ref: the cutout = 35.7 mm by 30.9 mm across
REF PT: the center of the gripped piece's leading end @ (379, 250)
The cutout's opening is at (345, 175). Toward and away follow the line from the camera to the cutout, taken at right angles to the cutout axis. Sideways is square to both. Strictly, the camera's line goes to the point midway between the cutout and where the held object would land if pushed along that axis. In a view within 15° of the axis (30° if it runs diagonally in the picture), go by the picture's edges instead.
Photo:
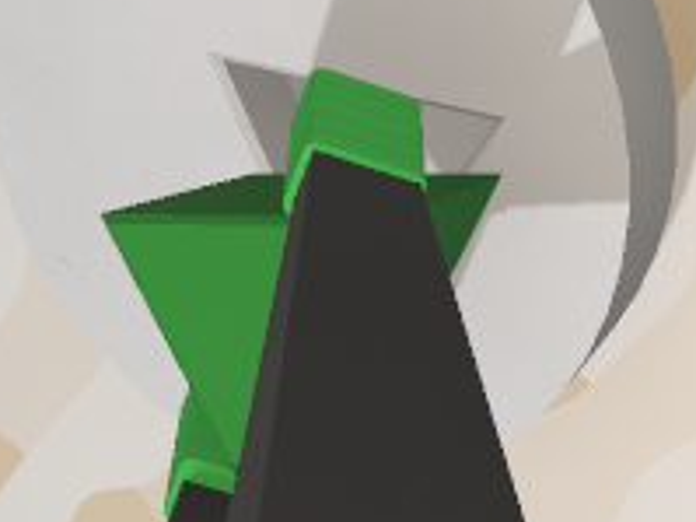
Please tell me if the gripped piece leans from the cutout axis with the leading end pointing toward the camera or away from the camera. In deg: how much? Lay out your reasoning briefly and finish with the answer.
Leading end at (379, 250)
30 mm back along its center line: (274, 299)
If it were straight, that would be at (229, 372)
The difference has a component of 69.1 px toward the camera
At about 8.06 px/mm, that's 69.1 / 8.06 = 8.6 mm
Its tail end leans asin(8.6 / 30) = 17° that way, so its leading end points away from the camera
So: away, 17°
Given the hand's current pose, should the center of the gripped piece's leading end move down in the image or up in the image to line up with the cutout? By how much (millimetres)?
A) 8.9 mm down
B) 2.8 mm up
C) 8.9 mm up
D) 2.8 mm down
C
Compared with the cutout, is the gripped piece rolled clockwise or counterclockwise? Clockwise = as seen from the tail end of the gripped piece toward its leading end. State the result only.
counterclockwise
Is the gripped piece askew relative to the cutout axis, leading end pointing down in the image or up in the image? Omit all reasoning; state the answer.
down
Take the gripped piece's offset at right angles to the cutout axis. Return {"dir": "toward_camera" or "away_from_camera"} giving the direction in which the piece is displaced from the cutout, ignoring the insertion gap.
{"dir": "toward_camera"}
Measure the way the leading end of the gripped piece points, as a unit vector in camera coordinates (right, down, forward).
[0.36, 0.08, 0.93]
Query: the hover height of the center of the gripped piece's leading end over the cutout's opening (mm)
5.9 mm
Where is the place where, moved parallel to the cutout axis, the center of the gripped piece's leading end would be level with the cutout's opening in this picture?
(404, 230)
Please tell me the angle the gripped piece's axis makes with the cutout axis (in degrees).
18°
